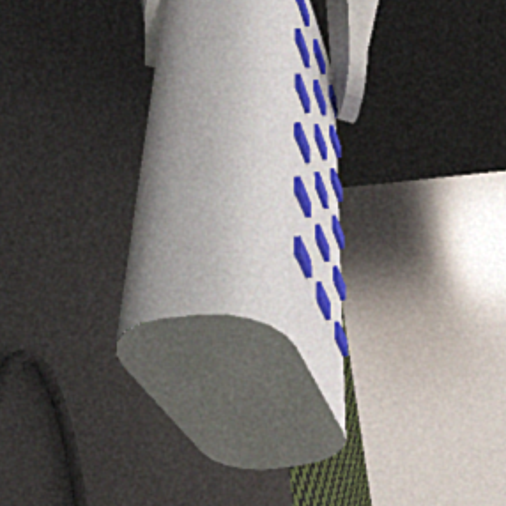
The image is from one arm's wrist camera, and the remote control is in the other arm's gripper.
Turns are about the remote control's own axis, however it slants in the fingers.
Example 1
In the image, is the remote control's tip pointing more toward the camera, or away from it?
Toward

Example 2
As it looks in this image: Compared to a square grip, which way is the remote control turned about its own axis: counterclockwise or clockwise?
Counterclockwise

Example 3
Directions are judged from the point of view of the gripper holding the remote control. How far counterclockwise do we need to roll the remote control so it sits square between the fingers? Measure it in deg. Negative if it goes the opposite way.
25
